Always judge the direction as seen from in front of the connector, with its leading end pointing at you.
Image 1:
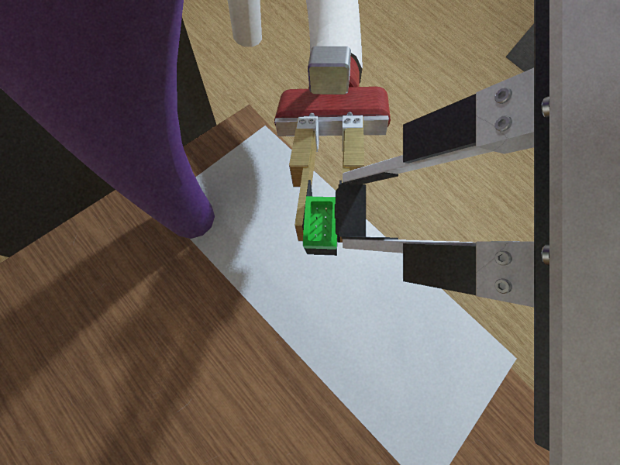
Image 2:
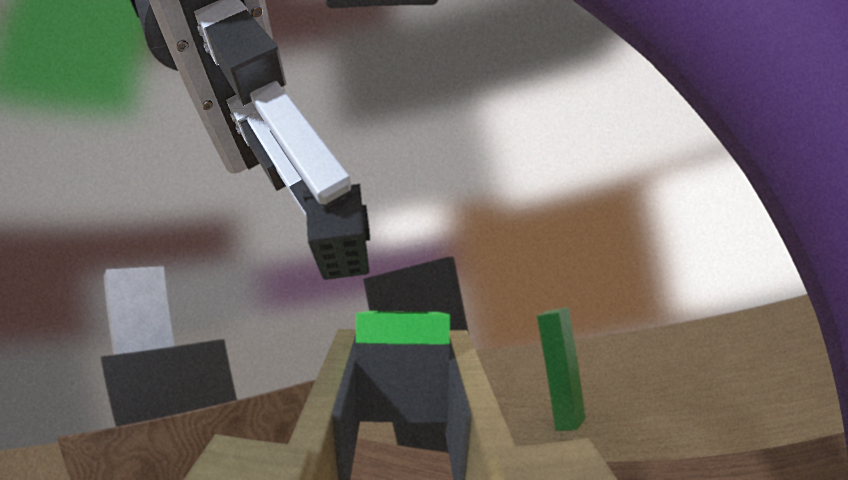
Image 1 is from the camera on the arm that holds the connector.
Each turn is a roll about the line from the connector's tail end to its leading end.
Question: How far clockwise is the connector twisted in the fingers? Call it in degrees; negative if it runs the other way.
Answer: 0
